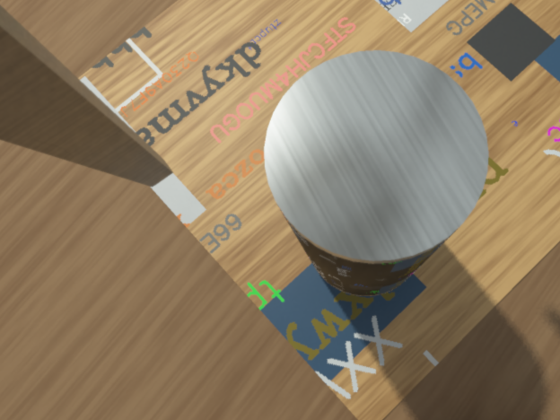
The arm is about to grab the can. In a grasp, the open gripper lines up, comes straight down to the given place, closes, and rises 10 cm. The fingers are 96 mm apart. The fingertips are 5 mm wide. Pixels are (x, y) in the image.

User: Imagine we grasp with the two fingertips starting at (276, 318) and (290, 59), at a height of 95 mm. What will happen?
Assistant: It slips out as the fingers close.
